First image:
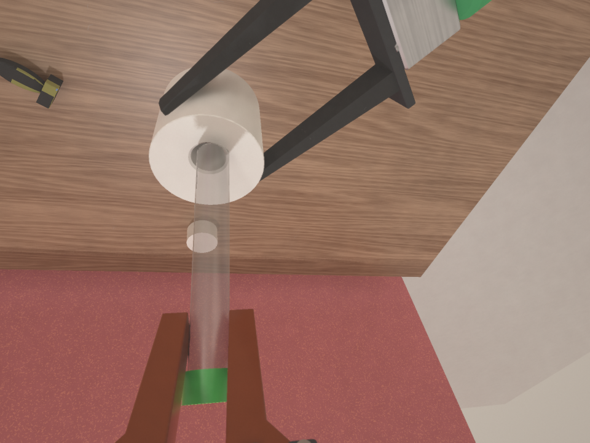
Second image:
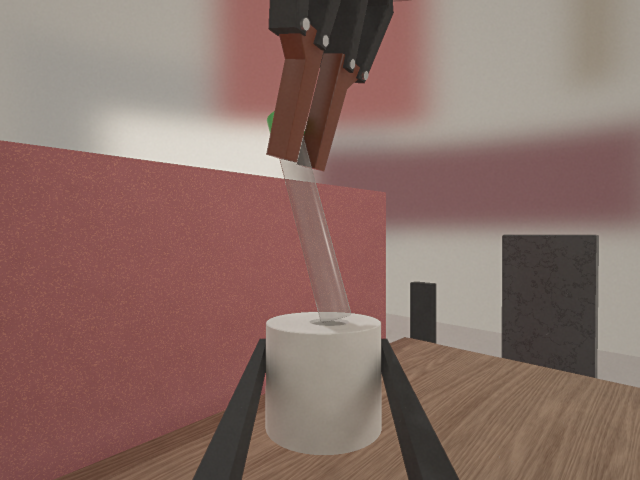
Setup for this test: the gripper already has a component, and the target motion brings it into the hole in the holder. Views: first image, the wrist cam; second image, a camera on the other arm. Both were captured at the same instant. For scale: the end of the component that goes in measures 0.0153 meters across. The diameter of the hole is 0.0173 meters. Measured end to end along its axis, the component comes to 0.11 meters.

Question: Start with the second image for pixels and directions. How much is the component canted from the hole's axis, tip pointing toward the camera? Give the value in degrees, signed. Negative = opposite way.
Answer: 9.7
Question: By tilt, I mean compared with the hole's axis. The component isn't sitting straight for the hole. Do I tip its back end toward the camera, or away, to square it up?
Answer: Toward
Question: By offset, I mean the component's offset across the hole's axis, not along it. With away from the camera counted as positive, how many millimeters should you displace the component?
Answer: 5 mm
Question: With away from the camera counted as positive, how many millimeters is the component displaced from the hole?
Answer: -5 mm
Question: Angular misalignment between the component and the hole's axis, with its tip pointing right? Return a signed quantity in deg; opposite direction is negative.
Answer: 14.9
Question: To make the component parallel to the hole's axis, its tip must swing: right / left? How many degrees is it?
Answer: Left, 14.9°
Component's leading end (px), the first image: [213, 151]
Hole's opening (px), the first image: [208, 158]
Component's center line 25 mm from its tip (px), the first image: [212, 196]
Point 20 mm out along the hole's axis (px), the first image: [206, 185]
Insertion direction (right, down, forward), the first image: [-0.11, -0.72, 0.68]
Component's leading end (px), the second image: [336, 319]
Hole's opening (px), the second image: [329, 321]
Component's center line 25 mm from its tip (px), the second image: [323, 269]
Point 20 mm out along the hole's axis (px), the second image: [329, 281]
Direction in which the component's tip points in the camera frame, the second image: [0.25, 0.95, -0.20]
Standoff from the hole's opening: 2 mm
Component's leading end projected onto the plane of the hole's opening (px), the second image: [336, 324]
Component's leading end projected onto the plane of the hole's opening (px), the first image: [213, 149]
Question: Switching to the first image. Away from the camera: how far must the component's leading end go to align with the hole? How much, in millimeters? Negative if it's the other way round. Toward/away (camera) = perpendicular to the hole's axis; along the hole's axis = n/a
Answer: 6
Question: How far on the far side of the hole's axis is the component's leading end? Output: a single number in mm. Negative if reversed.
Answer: -6
